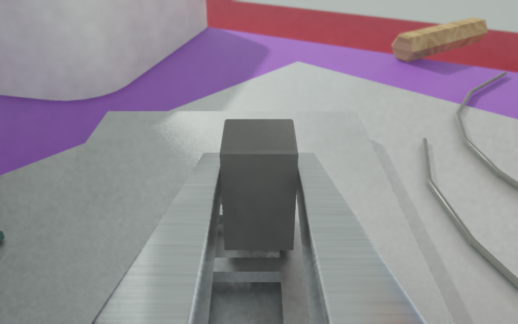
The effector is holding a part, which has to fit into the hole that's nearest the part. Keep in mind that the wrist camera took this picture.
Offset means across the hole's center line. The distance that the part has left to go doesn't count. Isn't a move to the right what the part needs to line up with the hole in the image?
No
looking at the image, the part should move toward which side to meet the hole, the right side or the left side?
the left side
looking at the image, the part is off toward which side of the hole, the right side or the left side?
the right side
